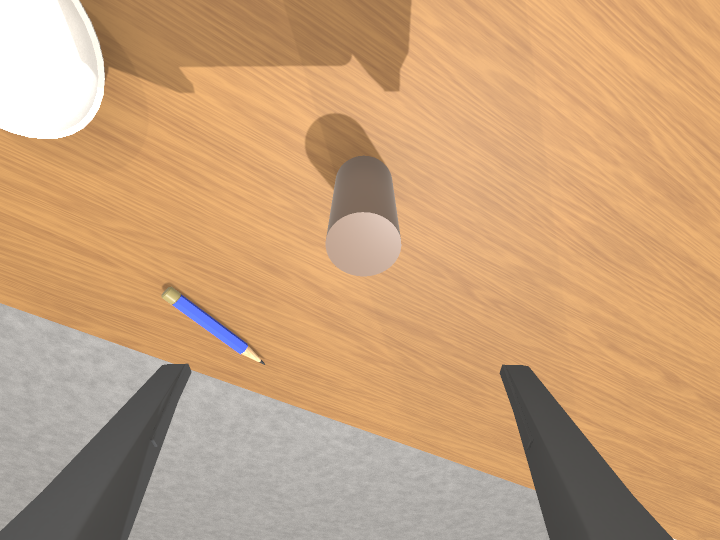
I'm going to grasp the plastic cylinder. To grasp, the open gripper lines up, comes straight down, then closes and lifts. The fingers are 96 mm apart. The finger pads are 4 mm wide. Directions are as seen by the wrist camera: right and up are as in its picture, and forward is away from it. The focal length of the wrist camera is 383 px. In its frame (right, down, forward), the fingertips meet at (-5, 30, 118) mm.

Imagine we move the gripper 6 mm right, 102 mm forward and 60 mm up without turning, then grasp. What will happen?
It's held firmly, and lifts cleanly.

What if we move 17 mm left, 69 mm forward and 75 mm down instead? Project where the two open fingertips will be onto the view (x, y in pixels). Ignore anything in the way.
(217, 484) and (412, 485)

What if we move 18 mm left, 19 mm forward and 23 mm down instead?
(162, 417) and (430, 418)

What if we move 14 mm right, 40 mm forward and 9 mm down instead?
(265, 364) and (497, 365)
